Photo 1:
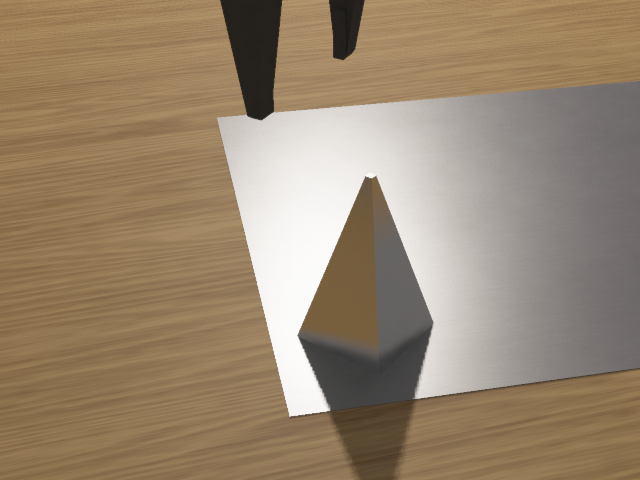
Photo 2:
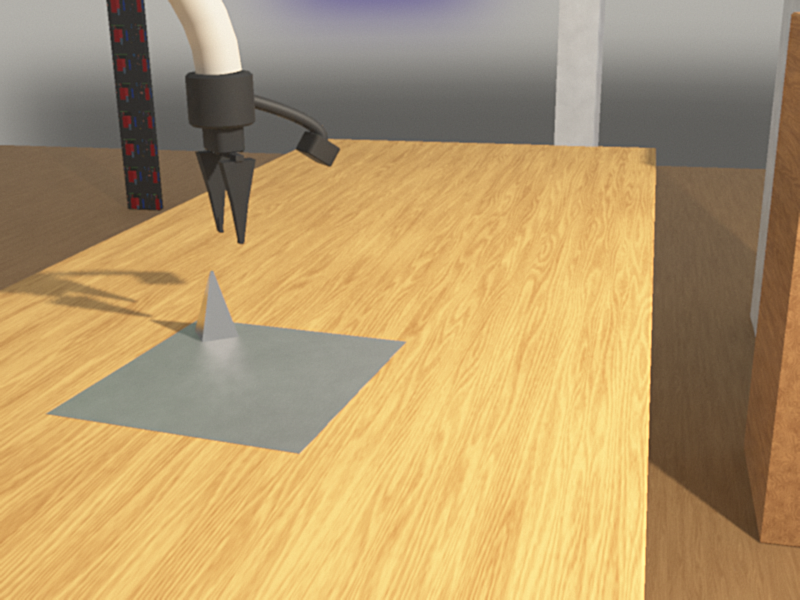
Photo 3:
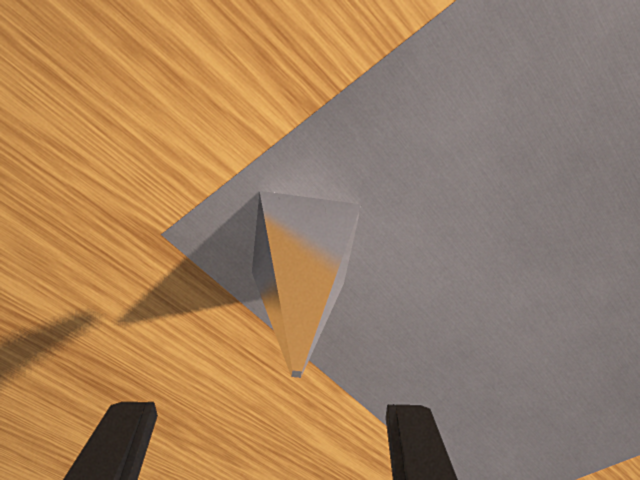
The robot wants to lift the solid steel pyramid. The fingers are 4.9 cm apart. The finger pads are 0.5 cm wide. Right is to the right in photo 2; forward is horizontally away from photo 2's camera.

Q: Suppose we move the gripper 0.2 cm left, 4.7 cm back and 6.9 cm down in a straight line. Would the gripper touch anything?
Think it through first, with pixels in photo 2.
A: Path of the gripper's tip: (230, 237) to (225, 315)
Height above the table: 10.1 cm to 3.2 cm
After 5.5 cm, a finger hits the solid steel pyramid at (216, 281).
Answer: Yes.
